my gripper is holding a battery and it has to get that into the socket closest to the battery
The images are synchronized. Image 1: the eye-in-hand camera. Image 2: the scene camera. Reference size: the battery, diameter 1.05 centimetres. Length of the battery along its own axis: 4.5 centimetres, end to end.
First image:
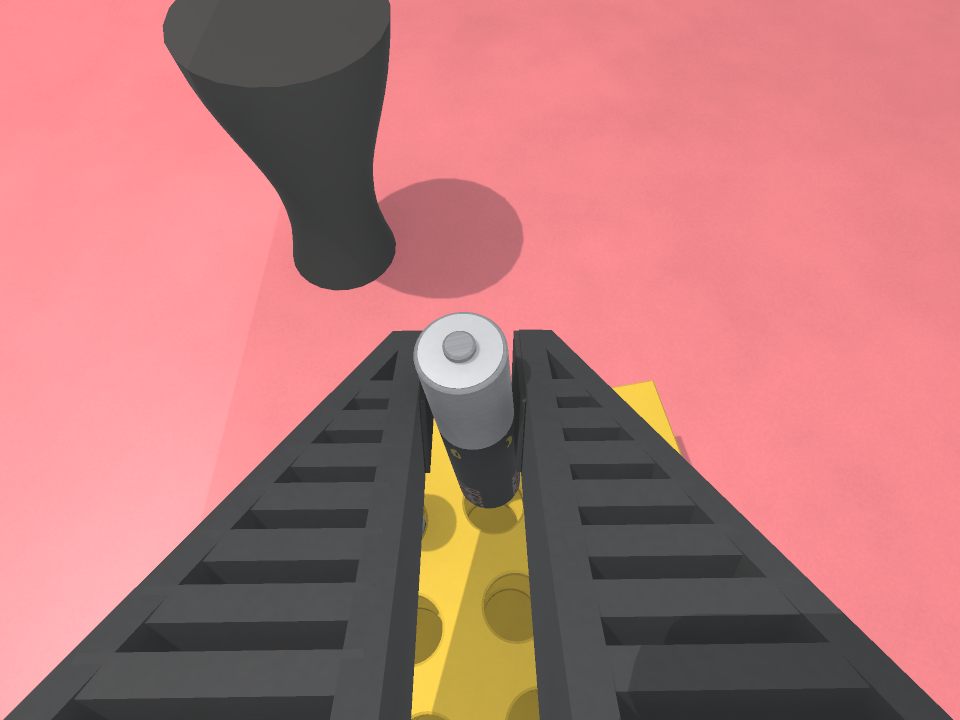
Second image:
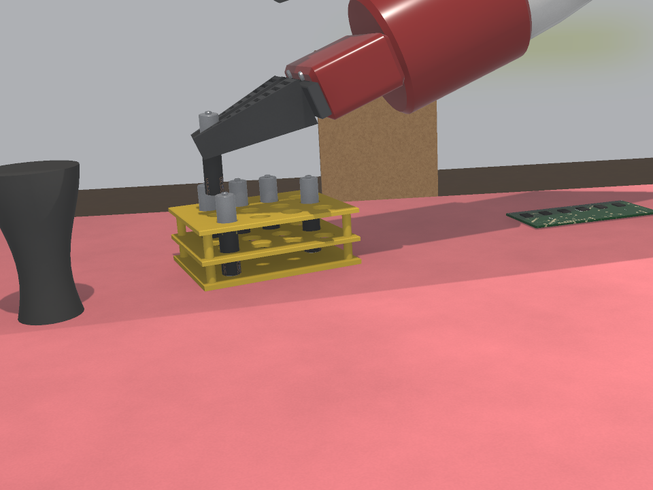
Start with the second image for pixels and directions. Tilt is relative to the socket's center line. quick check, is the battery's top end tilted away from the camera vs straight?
no
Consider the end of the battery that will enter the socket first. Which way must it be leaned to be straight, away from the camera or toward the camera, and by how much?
Toward the camera, 5°
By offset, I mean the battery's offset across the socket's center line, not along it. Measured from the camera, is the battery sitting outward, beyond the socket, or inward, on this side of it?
Inward
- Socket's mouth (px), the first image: [494, 502]
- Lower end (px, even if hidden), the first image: [489, 478]
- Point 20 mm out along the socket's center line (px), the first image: [497, 465]
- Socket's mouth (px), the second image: [217, 214]
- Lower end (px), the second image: [214, 193]
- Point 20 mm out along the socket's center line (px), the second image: [214, 179]
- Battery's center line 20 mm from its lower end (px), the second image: [212, 157]
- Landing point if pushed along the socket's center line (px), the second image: [216, 215]
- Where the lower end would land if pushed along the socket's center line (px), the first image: [488, 500]
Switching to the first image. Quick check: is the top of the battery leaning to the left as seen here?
Yes.
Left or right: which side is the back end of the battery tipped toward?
Left
